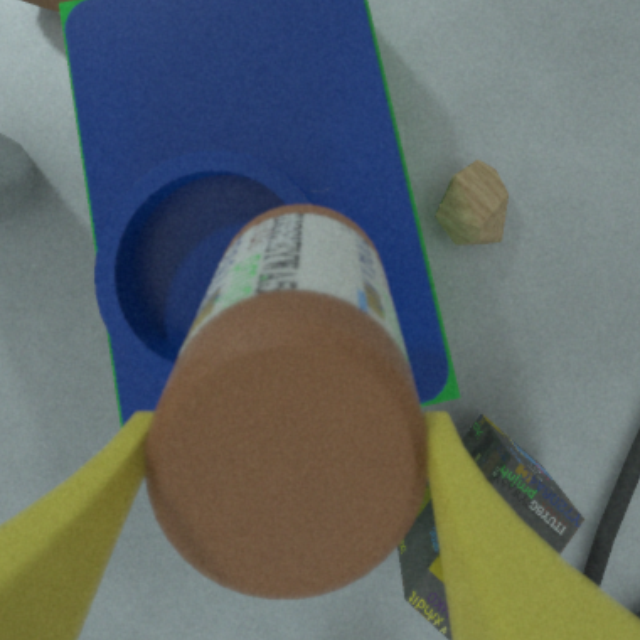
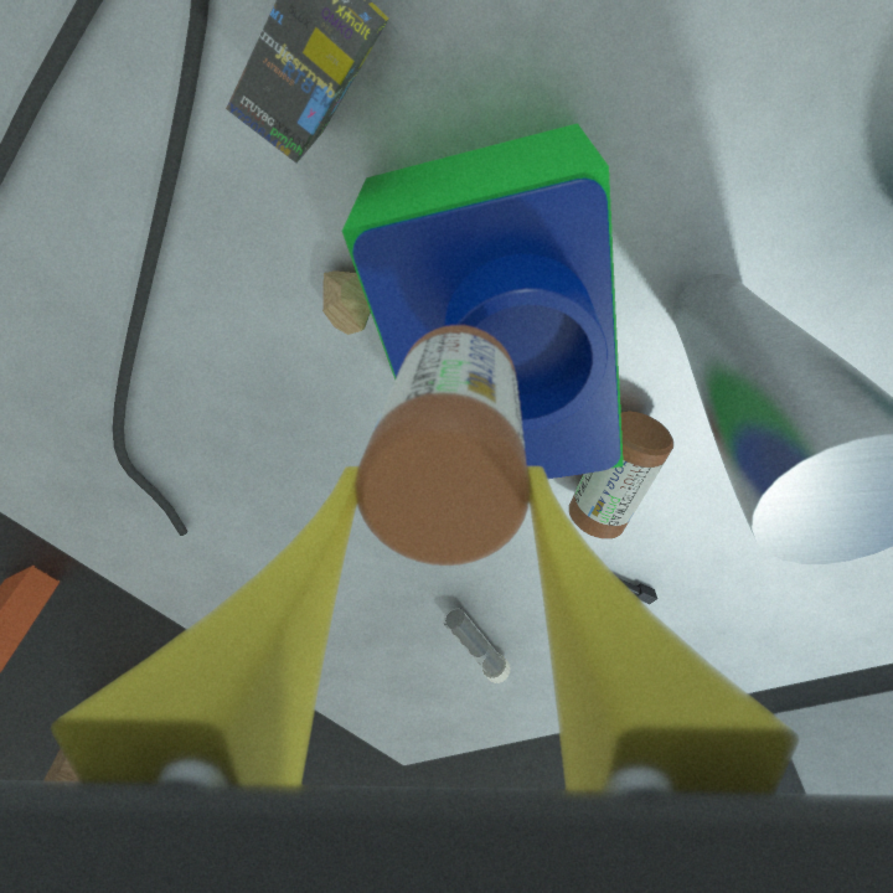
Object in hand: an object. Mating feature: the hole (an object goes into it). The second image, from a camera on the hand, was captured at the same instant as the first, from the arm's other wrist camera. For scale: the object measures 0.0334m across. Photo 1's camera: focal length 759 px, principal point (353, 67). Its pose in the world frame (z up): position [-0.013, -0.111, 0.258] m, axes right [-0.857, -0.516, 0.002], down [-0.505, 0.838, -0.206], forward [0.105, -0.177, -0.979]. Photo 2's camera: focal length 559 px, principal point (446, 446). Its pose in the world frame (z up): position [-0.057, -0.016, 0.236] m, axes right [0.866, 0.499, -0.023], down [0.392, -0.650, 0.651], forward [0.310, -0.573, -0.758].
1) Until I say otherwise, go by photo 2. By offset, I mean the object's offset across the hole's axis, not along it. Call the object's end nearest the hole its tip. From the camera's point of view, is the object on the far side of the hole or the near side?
The near side

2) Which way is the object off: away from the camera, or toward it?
toward

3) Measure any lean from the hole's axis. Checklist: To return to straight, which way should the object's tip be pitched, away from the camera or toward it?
The tip should be pitched 14° toward the camera.

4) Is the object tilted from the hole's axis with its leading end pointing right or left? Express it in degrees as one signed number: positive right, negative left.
1

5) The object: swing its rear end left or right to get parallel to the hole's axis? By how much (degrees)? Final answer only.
Right, 1°

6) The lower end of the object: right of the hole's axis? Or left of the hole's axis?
Left
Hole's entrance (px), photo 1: (211, 267)
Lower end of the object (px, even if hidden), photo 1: (301, 283)
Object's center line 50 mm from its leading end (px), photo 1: (292, 401)
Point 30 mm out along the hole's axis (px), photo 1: (180, 276)
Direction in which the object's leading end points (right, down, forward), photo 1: [-0.04, -0.04, 1.00]
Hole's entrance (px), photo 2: (524, 366)
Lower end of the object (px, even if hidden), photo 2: (458, 379)
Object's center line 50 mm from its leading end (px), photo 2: (446, 459)
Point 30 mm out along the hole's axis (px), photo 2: (533, 427)
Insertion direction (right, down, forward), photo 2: [0.02, -0.65, 0.76]
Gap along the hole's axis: 10.9 mm
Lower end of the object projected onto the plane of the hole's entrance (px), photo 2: (458, 359)
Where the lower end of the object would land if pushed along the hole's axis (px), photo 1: (304, 280)

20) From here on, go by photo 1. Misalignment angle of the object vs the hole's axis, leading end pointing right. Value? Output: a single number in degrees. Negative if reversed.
-2

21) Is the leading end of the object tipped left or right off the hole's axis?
Left
